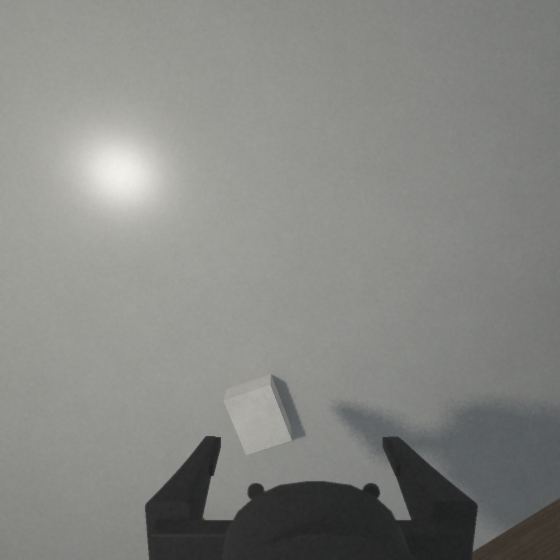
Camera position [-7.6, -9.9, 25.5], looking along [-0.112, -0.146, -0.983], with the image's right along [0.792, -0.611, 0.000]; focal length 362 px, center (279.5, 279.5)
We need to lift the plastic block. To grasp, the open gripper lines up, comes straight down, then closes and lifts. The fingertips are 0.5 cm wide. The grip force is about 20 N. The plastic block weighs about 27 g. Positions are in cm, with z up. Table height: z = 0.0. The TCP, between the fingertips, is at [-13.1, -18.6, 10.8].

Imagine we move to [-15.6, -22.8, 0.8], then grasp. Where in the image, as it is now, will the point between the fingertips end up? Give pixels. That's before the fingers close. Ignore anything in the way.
[300, 416]

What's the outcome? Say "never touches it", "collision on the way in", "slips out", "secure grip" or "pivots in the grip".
collision on the way in

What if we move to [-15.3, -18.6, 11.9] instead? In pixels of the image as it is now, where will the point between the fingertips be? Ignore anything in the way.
[262, 486]

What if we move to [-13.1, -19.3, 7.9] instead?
[306, 417]

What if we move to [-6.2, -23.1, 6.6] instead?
[442, 385]

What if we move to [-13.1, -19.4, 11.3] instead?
[313, 461]
